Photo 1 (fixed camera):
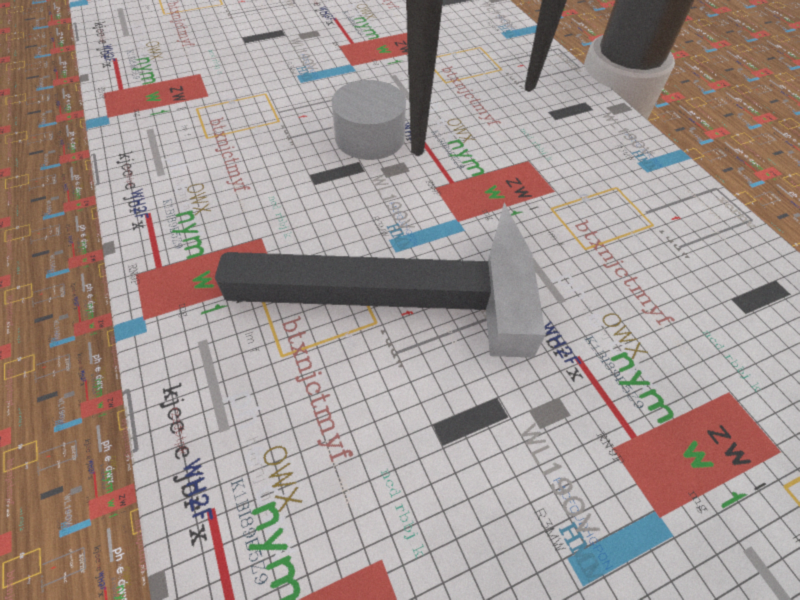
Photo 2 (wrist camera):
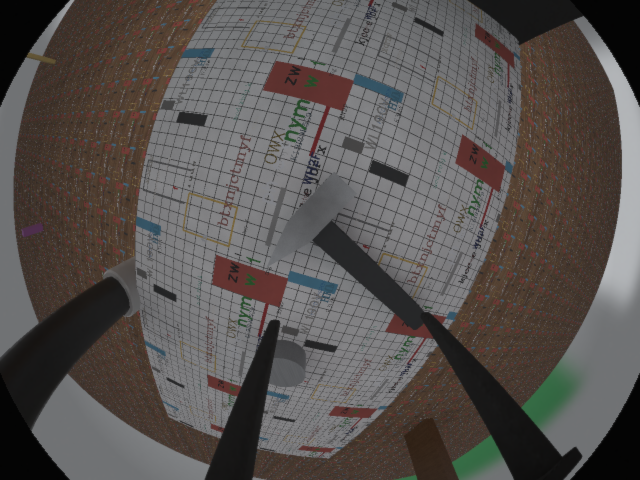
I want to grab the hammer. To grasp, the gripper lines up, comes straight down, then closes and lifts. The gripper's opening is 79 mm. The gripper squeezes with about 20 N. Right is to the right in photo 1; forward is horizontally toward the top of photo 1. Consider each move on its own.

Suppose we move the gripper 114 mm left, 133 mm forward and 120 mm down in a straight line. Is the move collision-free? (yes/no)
no

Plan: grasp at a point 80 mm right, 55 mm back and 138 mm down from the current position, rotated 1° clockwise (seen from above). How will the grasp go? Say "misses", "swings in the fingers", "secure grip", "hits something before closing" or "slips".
misses
